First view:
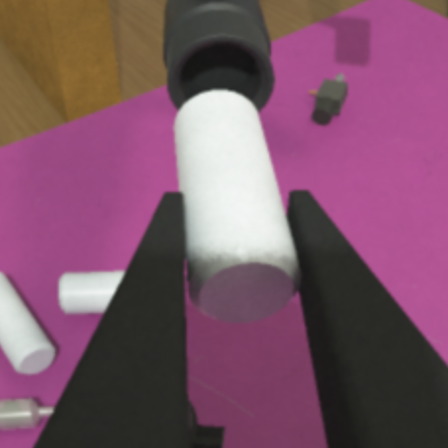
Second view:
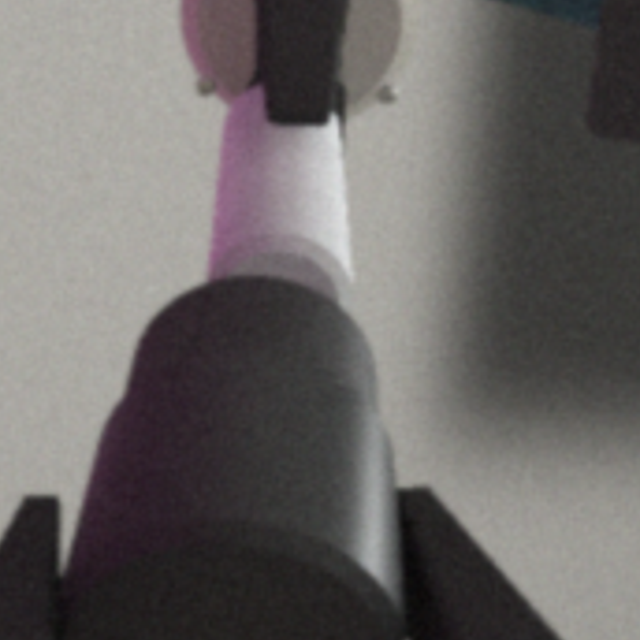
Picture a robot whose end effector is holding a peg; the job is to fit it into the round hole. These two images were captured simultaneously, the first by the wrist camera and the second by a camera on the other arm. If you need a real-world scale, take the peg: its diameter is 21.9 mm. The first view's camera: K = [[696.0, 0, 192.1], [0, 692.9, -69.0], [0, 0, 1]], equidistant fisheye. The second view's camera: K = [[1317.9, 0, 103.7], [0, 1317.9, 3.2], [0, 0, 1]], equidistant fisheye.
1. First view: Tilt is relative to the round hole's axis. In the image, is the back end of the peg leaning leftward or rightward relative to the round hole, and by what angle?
Rightward, 2°

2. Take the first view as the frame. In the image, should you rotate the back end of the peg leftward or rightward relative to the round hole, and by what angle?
Leftward, 2°

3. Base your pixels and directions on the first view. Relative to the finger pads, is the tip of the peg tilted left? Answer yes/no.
Yes

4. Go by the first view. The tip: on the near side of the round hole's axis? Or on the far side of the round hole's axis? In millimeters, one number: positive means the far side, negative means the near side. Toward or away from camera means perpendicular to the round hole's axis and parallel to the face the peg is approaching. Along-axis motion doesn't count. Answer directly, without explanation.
-3

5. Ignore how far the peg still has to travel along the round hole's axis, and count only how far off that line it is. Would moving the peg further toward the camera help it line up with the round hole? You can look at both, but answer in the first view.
No

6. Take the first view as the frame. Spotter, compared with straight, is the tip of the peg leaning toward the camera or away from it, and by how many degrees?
Toward the camera, 2°
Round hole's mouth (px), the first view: (221, 83)
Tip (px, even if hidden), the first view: (216, 122)
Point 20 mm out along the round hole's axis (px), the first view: (225, 119)
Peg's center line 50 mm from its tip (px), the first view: (240, 257)
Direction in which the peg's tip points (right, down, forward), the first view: [-0.07, -0.31, 0.95]
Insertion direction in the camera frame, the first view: [-0.02, -0.29, 0.96]
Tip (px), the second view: (278, 304)
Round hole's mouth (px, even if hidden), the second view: (253, 380)
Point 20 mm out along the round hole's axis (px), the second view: (260, 304)
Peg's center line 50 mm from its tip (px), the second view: (280, 155)
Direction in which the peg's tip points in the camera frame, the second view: [-0.12, 0.33, -0.93]
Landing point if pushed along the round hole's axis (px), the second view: (272, 399)
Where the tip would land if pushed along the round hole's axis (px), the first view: (211, 75)

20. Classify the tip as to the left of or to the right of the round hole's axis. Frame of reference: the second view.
Right

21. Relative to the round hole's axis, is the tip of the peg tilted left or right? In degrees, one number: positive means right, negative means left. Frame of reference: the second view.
1
